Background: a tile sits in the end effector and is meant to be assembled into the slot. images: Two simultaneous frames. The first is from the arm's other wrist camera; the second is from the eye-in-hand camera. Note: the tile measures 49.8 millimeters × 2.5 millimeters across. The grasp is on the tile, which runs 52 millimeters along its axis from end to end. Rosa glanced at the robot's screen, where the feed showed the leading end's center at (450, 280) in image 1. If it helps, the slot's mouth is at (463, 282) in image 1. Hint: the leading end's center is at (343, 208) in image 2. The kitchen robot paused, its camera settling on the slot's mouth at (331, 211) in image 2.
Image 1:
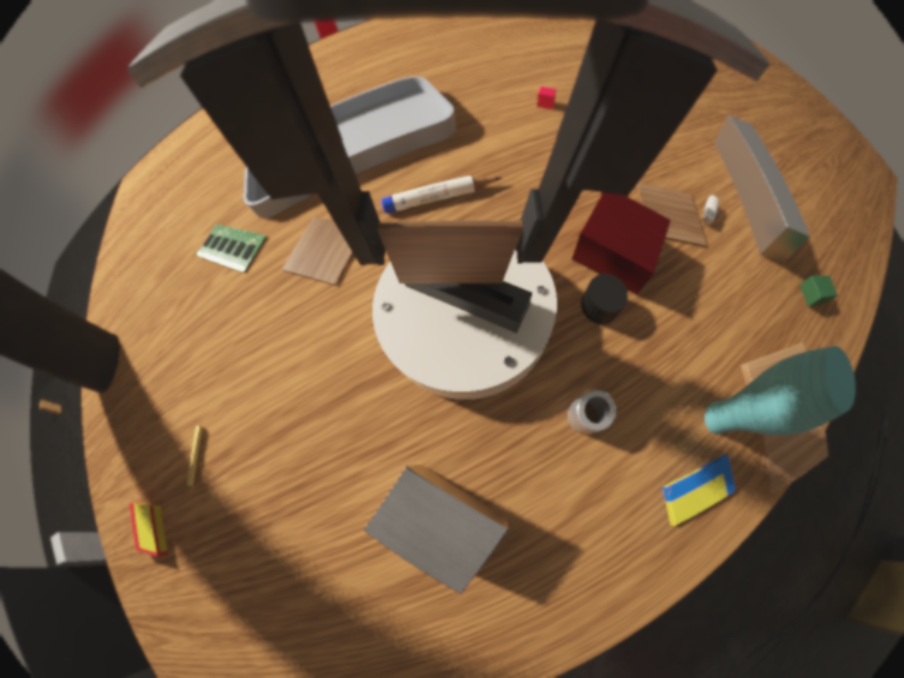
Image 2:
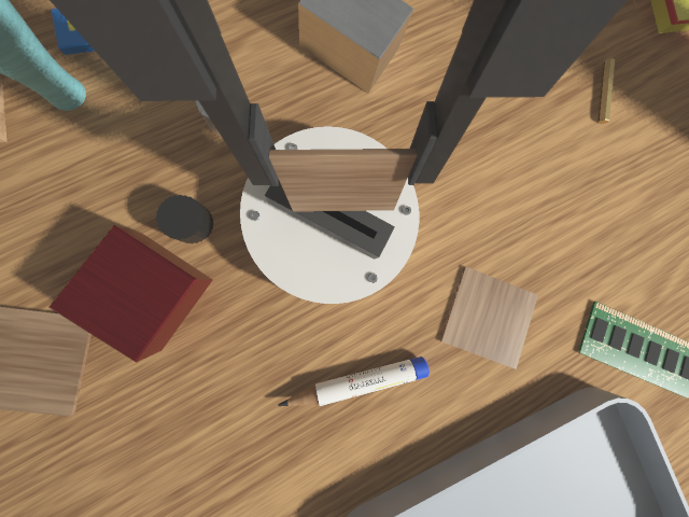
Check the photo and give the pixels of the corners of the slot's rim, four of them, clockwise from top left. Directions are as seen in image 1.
(421, 261), (514, 298), (510, 305), (417, 268)

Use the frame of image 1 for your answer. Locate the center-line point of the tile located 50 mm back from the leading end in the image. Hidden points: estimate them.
(450, 226)

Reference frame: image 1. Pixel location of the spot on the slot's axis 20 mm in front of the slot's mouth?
(459, 259)

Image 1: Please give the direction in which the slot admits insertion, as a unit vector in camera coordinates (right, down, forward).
[0.12, 0.34, 0.93]

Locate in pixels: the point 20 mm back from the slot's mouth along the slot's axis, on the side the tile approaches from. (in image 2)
(334, 201)

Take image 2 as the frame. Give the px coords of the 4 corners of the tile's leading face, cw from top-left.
(293, 206), (393, 205), (393, 210), (293, 211)

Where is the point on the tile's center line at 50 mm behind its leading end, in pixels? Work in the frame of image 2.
(342, 156)

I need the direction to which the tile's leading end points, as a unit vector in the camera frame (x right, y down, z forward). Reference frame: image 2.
[0.00, 0.21, 0.98]

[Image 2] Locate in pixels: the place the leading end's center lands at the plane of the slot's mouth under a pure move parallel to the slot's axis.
(342, 210)

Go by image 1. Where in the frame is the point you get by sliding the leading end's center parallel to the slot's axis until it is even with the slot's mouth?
(451, 284)

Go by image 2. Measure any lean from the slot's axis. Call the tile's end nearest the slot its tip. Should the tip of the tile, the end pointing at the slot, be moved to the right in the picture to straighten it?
No

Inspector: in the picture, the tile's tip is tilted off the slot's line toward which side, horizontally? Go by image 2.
Right

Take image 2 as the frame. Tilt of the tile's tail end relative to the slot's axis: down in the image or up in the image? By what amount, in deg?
Up, 7.7 degrees

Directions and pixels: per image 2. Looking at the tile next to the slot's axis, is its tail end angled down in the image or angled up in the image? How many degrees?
Up, 7.7 degrees

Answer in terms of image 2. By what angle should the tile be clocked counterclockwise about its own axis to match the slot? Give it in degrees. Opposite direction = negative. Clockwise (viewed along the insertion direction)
-27.5

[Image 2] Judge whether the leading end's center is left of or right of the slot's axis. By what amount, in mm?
Right, 6 mm
